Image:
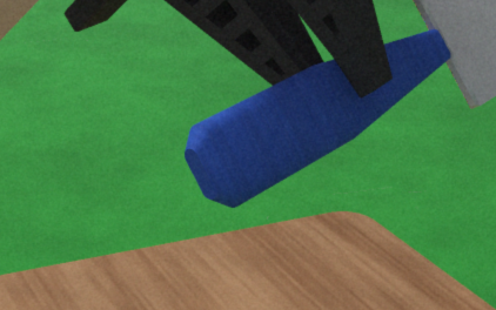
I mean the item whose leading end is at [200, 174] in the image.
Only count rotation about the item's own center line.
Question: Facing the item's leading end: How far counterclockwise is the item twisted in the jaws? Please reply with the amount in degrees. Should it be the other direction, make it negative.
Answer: -8
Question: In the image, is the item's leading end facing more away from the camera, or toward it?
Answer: Toward
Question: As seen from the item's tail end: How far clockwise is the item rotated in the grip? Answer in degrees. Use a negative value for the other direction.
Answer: -8
